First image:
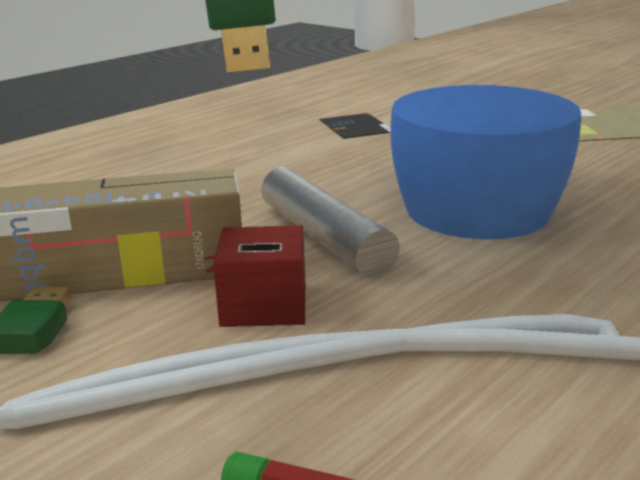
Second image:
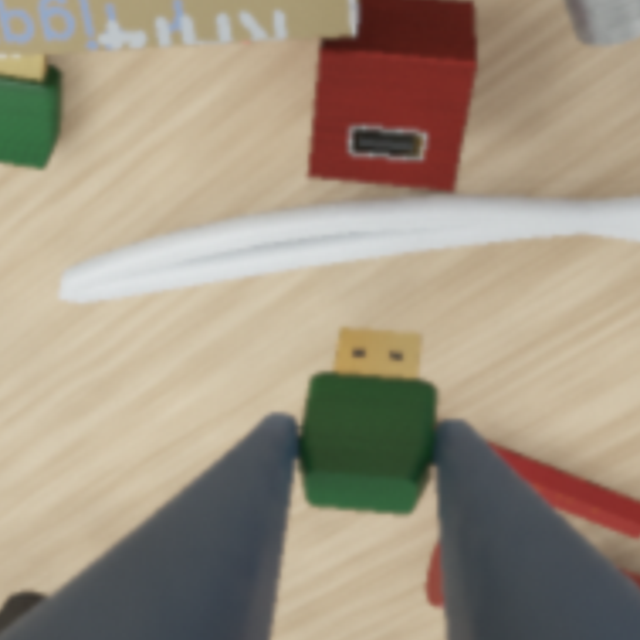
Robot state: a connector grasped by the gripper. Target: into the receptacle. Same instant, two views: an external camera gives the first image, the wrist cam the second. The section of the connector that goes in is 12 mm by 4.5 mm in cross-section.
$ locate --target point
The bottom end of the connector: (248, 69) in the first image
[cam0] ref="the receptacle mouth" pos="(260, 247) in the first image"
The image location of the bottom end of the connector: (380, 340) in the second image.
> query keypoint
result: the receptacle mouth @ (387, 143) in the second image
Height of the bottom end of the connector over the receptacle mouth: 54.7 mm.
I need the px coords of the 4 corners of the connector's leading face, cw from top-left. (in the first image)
(227, 69), (269, 65), (270, 68), (227, 73)
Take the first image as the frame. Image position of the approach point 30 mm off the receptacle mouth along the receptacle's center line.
(254, 154)
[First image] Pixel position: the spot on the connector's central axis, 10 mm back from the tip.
(243, 32)
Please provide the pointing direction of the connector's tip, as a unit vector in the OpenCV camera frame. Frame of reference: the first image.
[0.09, 0.90, 0.43]
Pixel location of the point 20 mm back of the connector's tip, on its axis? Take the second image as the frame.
(367, 435)
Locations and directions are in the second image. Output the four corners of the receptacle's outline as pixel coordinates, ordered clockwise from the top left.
(353, 127), (424, 134), (420, 158), (350, 151)
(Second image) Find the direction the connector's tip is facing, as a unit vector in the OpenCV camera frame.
[0.15, -0.68, 0.71]
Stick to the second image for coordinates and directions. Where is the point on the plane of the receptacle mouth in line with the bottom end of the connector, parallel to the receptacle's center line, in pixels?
(387, 138)
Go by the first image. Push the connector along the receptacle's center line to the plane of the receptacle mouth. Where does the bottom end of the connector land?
(260, 246)
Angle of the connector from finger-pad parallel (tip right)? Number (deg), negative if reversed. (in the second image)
4
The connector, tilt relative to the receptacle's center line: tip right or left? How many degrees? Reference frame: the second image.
4° right
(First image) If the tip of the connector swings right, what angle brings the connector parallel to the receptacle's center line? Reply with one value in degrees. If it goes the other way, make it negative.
-4
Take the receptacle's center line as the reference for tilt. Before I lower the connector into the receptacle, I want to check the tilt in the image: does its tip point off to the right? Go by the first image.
Yes
